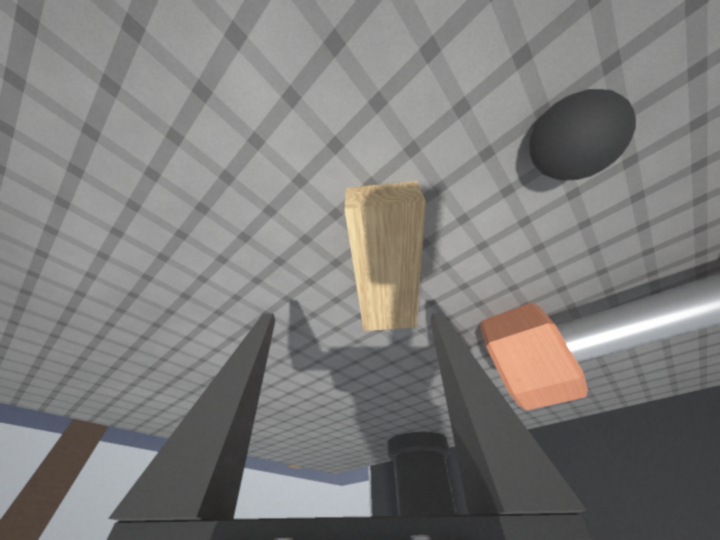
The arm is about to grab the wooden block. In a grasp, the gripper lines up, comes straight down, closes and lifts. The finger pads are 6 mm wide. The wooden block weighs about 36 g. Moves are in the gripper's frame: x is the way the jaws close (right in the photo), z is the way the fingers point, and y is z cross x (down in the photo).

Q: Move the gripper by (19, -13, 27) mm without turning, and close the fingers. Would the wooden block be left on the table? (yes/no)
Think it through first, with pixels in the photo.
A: Open fingertips: (314, 264) and (458, 265)
Their height above the table: 5 mm
Way in: clear.
The fingers overlap it by 15 mm from their tips.
Width at the pads: 34 mm
Once gripped, the pads press on it about 5° from head-on.
Weight: about 36 g
Center of mass: (386, 267), 3 mm horizontally from the middle of where it's gripped
The pads can hold that.
Answer: no
